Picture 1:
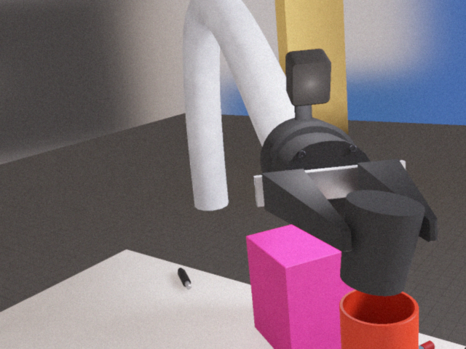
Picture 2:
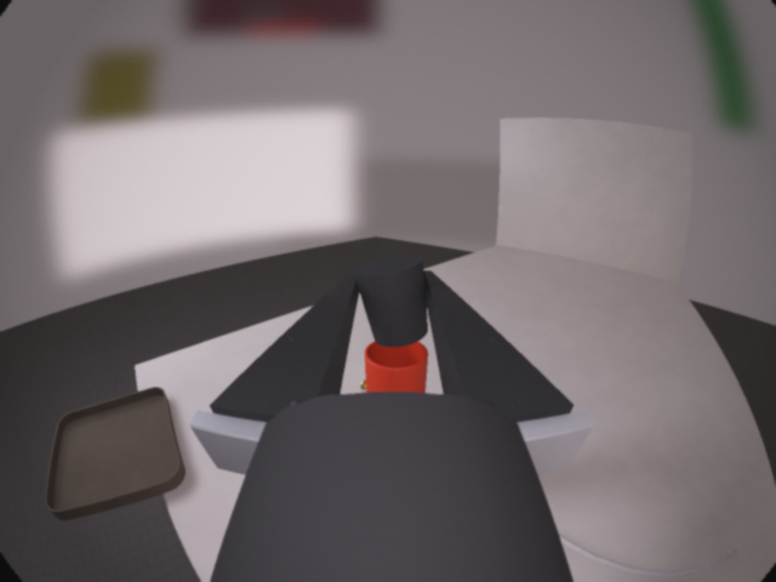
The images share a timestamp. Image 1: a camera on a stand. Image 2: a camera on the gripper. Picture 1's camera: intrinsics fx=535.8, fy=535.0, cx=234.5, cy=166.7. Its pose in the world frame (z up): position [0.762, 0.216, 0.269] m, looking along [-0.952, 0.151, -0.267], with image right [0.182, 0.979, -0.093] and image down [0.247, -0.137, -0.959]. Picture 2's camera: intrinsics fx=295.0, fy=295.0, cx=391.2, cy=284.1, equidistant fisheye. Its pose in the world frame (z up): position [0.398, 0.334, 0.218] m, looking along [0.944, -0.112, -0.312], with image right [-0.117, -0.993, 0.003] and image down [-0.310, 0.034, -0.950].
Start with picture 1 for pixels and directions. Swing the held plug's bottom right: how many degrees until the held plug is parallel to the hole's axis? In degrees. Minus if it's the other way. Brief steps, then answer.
Bottom at [371, 280]
30 mm back along its center line: [381, 222]
If it were straight, that would be at [370, 222]
The difference has a component of 11.4 px right
At about 2.22 px/mm, that's 11.4 / 2.22 = 5.1 mm
Its tail end leans asin(5.1 / 30) = 10° that way, so its bottom points left
Answer: 10
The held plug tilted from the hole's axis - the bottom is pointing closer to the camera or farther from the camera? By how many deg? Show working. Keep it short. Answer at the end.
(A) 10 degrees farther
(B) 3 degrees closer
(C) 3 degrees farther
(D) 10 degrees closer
If it were straight, the held plug would be seen about 62° from end-on
It's seen about 65° from end-on
Its tail end leans 65 - 62 = 3° farther from the camera, so its bottom points closer to the camera
Answer: B
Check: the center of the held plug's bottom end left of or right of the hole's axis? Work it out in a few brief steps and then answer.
Bottom at [371, 280], hole at [378, 304]
Gap along the axis ≈ 12.8 mm
Pushed straight in, it lands at [372, 303]
Its miss has a component of 5.7 px left
Scale that way ≈ 2.13 px/mm
Offset = 5.7 / 2.13 = 2.7 mm
Answer: left
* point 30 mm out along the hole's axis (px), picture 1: [376, 248]
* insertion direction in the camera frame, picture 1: [0.09, 0.96, 0.27]
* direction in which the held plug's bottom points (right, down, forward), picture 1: [-0.09, 0.96, 0.26]
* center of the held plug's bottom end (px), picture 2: [400, 333]
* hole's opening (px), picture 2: [396, 351]
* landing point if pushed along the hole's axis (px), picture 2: [400, 352]
